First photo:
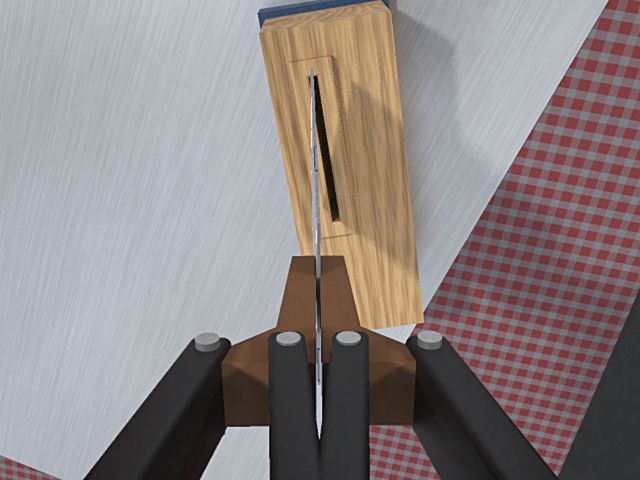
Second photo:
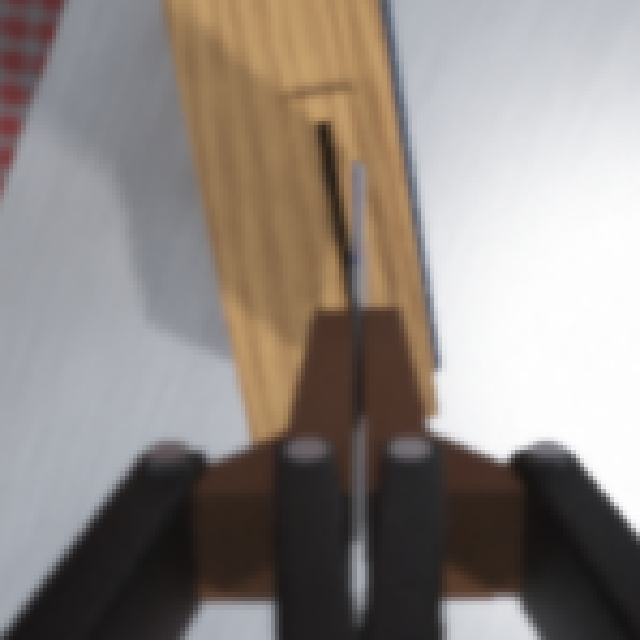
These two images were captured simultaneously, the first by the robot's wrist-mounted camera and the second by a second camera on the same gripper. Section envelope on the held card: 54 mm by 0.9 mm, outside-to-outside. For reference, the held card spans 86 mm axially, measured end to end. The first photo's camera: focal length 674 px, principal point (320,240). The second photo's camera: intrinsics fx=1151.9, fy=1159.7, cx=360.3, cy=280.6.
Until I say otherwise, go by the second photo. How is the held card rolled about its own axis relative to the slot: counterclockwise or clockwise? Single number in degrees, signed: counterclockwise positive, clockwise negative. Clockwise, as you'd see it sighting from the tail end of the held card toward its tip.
-9

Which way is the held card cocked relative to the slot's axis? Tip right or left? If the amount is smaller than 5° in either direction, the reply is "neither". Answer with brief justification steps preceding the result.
Tip at (364,294)
50 mm back along its center line: (360,322)
If it were straight, that would be at (365,379)
The difference has a component of 5.8 px left
At about 5.78 px/mm, that's 5.8 / 5.78 = 1.0 mm
Its tail end leans asin(1.0 / 50) = 1° that way, so its tip points right
Final answer: neither

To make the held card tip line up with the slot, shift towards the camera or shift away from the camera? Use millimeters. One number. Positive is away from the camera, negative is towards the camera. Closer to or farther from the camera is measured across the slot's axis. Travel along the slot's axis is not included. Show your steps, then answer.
The second photo: tip at (364,294), slot at (343,247)
The first photo: tip at (312,141), slot at (325,153)
Let g be the gap along the axis, d the offset away from the second photo's camera, and s the offset to the right in the second photo
s ≈ 4.8 mm
In the second photo it looks 9.7 mm out along the axis: 0.26 g + 0.97 d - 0.04 s = 9.7
In the first photo it looks -4.2 mm out along the axis: 0.31 g - 0.95 d - 0.08 s = -4.2
Solving: g = 10.4 mm, d = 7.4 mm
Final answer: -7.4

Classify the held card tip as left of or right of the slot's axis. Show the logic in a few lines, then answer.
Tip at (364,294), slot at (343,247)
Gap along the axis ≈ 10.4 mm
Pushed straight in, it lands at (364,280)
Its miss has a component of 21.5 px right
Scale that way ≈ 4.48 px/mm
Offset = 21.5 / 4.48 = 4.8 mm
Final answer: Right

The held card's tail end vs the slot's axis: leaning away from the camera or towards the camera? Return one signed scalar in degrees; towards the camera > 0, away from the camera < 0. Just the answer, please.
12
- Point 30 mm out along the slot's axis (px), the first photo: (326,182)
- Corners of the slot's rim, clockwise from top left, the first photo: (308,77), (317,76), (340,222), (332,223)
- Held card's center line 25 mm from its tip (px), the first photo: (313,180)
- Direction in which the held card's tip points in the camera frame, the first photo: [-0.03, -0.60, 0.80]
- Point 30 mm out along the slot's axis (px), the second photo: (341,286)
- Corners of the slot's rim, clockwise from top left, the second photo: (314,122), (329,120), (370,364), (356,366)
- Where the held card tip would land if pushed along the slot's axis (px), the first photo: (312,133)

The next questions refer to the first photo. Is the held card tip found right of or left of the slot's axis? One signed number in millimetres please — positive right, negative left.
-4.4

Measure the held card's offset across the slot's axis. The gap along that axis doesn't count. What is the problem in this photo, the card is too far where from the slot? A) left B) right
A
